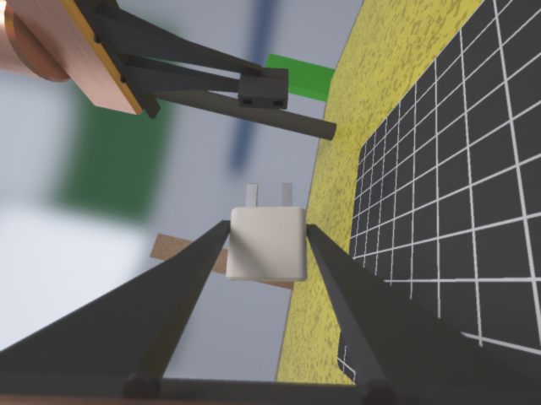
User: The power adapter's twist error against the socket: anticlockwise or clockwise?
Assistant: The twist error is anticlockwise.

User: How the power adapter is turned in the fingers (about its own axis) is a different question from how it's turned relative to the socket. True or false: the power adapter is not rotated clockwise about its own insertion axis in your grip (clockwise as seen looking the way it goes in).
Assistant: True

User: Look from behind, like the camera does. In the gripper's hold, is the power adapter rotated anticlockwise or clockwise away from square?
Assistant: It's rotated anticlockwise by 7 degrees.

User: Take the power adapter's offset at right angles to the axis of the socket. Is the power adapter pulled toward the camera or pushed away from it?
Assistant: pushed

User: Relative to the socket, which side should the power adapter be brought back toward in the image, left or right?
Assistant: Left

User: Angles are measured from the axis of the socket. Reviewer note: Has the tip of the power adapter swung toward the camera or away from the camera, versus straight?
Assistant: The tip has swung 3° toward the camera.

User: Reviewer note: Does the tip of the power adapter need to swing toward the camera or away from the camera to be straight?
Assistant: The tip needs to swing 3° away from the camera.

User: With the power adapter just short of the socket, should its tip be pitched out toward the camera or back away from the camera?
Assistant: Back away from the camera
